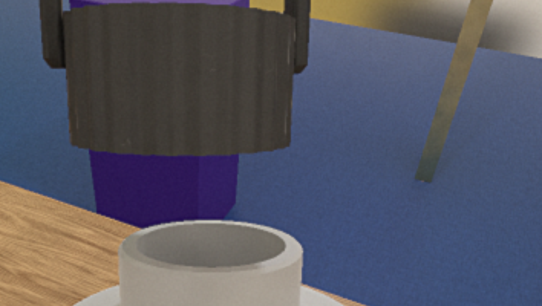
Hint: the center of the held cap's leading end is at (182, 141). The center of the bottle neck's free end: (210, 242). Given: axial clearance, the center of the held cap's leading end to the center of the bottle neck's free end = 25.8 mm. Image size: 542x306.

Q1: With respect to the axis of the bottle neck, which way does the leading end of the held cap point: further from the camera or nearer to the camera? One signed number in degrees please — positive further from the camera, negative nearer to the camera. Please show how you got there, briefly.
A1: If it were straight, the held cap would be seen about 84° from end-on
It's seen about 84° from end-on
Its rear end leans 84 - 84 = 0°
Final answer: 0
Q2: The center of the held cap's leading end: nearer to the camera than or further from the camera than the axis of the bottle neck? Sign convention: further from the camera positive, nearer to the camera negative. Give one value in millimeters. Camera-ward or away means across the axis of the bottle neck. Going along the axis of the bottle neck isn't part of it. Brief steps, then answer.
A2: Leading end at (182, 141), bottle neck at (210, 242)
Gap along the axis ≈ 25.8 mm
Pushed straight on, it lands at (182, 244)
Its miss has a component of 2.2 px nearer to the camera
Scale that way ≈ 1.15 px/mm
Offset = 2.2 / 1.15 = 1.9 mm
Final answer: -1.9
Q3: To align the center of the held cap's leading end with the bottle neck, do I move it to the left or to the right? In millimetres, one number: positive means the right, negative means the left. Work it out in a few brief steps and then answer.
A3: Leading end at (182, 141), bottle neck at (210, 242)
Gap along the axis ≈ 25.8 mm
Pushed straight on, it lands at (182, 244)
Its miss has a component of 28.3 px to the left
Scale that way ≈ 3.93 px/mm
Offset = 28.3 / 3.93 = 7.2 mm
Final answer: +7.2
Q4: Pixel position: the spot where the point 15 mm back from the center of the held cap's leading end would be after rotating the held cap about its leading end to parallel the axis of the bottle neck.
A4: (181, 77)
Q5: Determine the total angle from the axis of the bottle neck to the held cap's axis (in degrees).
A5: 0
